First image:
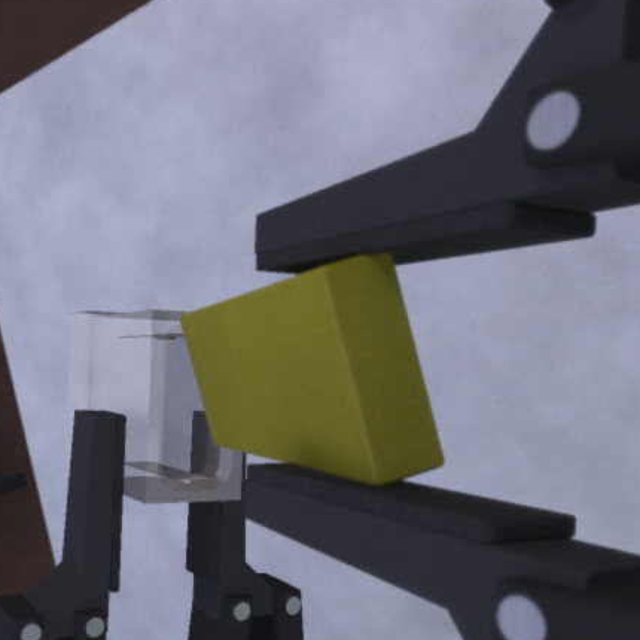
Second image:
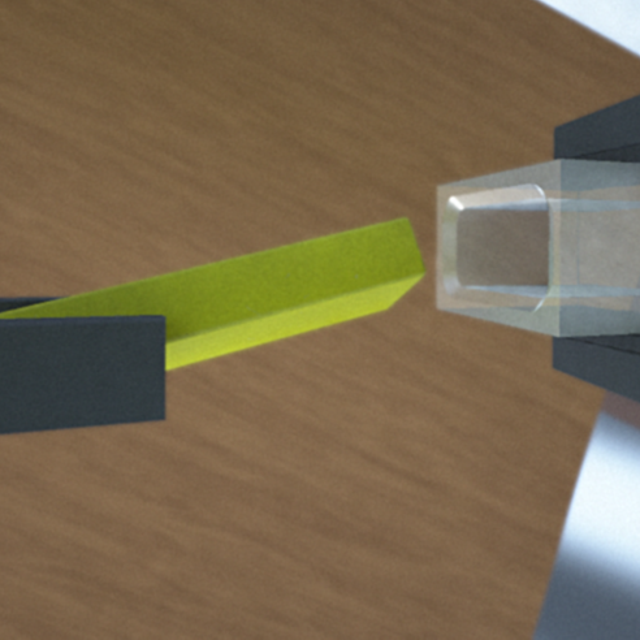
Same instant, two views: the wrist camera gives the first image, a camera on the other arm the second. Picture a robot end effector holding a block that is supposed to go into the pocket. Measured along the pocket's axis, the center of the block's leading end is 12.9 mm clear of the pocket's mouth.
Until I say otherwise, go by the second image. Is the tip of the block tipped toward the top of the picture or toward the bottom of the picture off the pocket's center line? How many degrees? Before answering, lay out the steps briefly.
Tip at (397, 267)
30 mm back along its center line: (219, 313)
If it were straight, that would be at (214, 268)
The difference has a component of 45.8 px toward the bottom of the picture
At about 6.46 px/mm, that's 45.8 / 6.46 = 7.1 mm
Its back end leans asin(7.1 / 30) = 14° that way, so its tip points toward the top of the picture
Answer: Up, 14°

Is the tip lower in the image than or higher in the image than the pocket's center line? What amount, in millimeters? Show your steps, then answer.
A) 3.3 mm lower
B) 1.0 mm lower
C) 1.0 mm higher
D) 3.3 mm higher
Tip at (397, 267), pocket at (487, 247)
Gap along the axis ≈ 12.9 mm
Pushed straight in, it lands at (467, 266)
Its miss has a component of 19.3 px toward the bottom of the picture
Scale that way ≈ 5.89 px/mm
Offset = 19.3 / 5.89 = 3.3 mm
Answer: A

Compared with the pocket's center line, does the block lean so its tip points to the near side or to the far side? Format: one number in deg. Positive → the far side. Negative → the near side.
-2

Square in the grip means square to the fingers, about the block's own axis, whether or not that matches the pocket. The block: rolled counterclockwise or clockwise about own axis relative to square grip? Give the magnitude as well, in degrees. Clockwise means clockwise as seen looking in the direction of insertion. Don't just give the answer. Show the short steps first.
Across its tip, its midline runs from (390, 243) to (405, 290)
Square in the fingers, that would run from (392, 242) to (403, 291)
So it's rolled about 17° counterclockwise
Answer: Counterclockwise, 17°

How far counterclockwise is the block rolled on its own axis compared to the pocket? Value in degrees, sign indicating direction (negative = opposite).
17

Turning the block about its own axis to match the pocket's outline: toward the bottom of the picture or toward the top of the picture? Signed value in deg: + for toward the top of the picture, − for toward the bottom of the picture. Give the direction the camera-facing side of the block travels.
-17

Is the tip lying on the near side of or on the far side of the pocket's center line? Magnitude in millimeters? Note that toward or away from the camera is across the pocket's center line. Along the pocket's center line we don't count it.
Far side, 7.5 mm

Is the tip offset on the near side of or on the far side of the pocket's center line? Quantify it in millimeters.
Far side, 7.5 mm

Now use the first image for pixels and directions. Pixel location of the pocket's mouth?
(198, 407)

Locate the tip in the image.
(217, 375)

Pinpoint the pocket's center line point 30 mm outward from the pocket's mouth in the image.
(282, 418)

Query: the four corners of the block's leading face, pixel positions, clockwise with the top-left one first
(180, 317), (220, 306), (254, 431), (215, 443)

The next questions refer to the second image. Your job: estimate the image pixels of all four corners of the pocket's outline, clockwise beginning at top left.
(446, 208), (541, 195), (540, 300), (446, 286)

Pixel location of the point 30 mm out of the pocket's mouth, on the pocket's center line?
(307, 246)

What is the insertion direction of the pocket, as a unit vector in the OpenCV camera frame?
[0.95, 0.00, 0.32]

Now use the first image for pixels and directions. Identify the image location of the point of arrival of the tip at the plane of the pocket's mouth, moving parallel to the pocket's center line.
(185, 373)
